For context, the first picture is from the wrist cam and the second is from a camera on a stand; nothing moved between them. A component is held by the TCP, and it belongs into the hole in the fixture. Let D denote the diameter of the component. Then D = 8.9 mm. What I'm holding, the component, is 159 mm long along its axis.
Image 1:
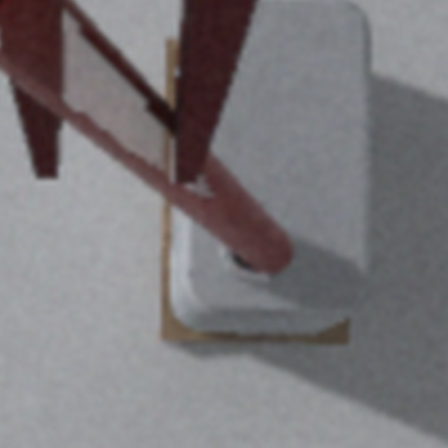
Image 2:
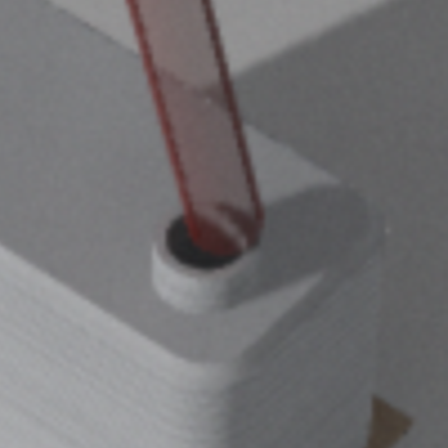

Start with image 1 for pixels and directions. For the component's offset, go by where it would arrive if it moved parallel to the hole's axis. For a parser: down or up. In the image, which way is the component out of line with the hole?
down

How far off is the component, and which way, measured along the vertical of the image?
0.8 mm toward the bottom

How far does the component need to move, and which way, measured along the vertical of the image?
0.8 mm toward the top

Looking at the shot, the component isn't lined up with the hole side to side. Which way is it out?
Right

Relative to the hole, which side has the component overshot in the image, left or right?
Right

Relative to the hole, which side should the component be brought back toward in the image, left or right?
Left

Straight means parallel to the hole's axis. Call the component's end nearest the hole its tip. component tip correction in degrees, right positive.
-14.9

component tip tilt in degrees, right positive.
14.9
